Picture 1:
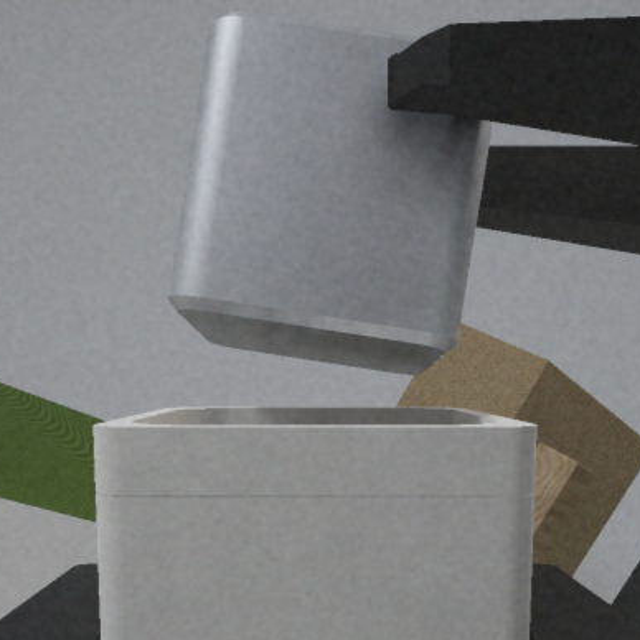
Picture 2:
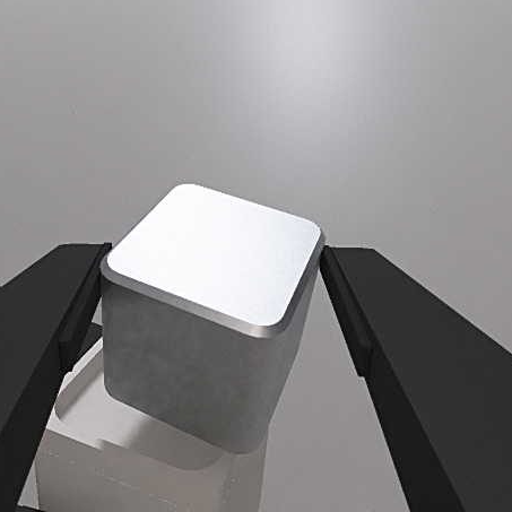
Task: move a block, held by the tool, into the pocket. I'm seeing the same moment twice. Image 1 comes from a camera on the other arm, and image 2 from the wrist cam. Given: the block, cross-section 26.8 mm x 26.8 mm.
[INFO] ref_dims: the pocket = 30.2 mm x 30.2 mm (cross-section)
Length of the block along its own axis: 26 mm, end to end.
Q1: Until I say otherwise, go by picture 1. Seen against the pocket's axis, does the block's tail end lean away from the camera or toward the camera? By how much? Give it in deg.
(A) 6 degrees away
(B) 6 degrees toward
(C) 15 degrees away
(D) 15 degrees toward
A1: A
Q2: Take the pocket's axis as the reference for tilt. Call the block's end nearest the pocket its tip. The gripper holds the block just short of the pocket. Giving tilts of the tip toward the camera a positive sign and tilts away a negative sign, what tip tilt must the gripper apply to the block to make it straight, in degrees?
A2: -6°
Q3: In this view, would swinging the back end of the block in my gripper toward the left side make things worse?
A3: No
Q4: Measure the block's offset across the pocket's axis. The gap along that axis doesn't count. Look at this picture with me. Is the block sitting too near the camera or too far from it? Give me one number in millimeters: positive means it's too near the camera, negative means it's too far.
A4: -7.7 mm
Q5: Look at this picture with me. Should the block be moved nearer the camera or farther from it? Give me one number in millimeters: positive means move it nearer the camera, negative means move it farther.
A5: +7.7 mm
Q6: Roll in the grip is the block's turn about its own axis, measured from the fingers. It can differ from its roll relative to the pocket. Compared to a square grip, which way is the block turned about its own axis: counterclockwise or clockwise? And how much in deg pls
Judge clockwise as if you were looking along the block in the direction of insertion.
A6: clockwise, 23 degrees
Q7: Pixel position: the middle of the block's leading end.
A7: (312, 346)
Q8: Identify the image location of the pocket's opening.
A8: (315, 414)
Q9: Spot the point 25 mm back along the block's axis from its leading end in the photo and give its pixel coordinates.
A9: (350, 105)
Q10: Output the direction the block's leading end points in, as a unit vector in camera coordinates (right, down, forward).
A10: [-0.15, 0.99, 0.03]
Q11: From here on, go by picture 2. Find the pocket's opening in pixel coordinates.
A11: (163, 383)
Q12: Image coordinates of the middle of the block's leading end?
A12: (206, 364)
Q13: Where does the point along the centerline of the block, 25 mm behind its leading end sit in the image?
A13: (219, 250)
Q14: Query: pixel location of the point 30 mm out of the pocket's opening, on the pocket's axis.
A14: (167, 233)
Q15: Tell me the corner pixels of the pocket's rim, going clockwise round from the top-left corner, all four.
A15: (131, 315), (268, 356), (210, 481), (39, 414)
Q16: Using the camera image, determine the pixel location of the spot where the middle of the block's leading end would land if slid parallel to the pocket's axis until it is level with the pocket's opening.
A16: (204, 395)
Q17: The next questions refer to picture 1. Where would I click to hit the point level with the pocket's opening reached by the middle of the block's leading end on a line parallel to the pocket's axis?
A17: (312, 411)
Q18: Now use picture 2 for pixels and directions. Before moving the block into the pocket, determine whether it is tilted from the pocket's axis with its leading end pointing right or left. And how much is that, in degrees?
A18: left, 2 degrees
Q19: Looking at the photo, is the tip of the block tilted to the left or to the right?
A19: To the left.
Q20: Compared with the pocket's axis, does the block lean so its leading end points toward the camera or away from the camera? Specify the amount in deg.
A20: away, 10 degrees
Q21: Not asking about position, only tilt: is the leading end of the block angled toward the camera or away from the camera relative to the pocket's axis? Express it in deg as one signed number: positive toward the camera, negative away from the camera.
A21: -10
